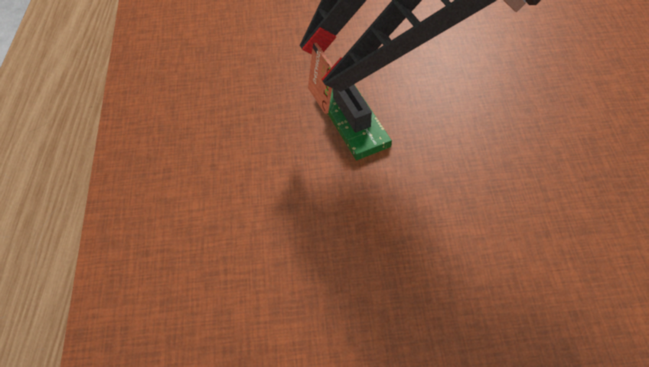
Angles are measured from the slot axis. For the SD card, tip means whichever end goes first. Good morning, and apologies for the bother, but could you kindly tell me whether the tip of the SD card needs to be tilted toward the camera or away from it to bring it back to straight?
Away
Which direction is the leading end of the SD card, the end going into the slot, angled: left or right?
left
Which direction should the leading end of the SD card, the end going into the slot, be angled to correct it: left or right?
right
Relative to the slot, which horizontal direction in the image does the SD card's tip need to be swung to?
Right
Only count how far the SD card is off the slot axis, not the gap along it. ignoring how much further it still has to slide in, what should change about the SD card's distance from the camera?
make it farther
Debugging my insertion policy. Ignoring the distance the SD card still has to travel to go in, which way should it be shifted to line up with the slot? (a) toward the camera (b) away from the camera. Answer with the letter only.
b
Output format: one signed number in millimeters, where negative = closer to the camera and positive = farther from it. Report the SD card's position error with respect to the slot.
-13
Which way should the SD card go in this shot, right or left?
It should go right.
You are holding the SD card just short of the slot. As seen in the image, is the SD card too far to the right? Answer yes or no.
No
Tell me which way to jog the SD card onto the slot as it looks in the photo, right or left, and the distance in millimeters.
Right, 20 millimeters
